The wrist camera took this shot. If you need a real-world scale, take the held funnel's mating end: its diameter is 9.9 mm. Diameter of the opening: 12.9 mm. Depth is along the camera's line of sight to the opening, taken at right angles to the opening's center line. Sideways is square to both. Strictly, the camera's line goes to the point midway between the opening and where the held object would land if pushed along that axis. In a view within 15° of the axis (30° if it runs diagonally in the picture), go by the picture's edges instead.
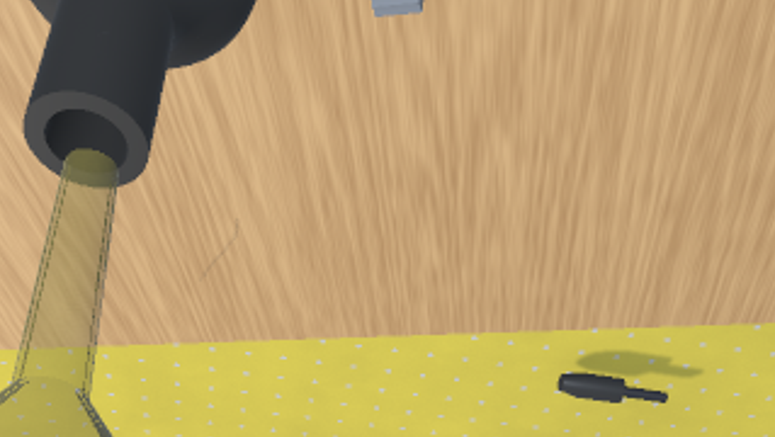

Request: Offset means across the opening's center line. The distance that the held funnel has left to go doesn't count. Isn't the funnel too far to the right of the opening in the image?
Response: Yes
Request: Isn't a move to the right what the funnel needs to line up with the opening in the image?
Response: No
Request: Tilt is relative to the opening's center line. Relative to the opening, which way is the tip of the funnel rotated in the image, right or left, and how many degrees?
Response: Left, 2 degrees
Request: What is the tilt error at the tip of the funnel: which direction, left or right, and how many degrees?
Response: Left, 2°
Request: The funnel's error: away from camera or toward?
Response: Toward the camera.
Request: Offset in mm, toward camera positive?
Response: 5.0 mm
